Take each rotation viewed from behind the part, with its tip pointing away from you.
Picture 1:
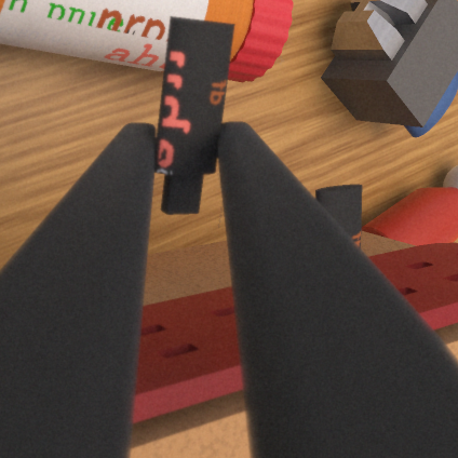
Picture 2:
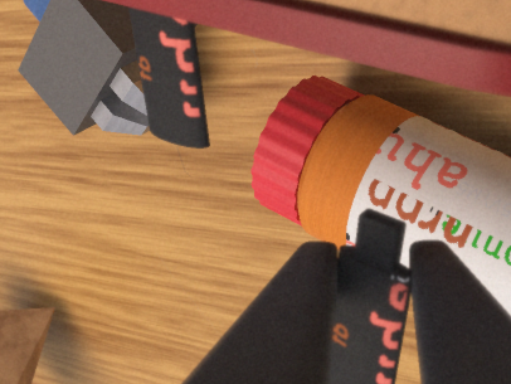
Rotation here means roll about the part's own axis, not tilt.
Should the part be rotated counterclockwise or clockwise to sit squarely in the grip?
Clockwise
